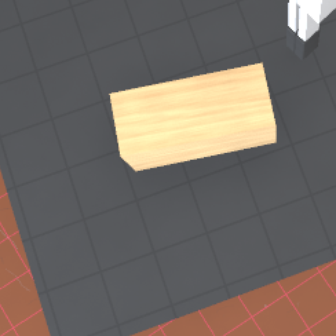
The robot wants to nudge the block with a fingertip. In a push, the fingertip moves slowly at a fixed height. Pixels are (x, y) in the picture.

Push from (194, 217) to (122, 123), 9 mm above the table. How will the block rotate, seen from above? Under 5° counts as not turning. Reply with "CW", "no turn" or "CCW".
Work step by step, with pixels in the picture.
In the picture, it goes mostly up.
The center of mass is at (196, 119). Projected to the push's height, it's at (199, 124).
The push's line passes left of the center of mass.
Pushing up, left of the center of mass, turns it clockwise.
Answer: CW
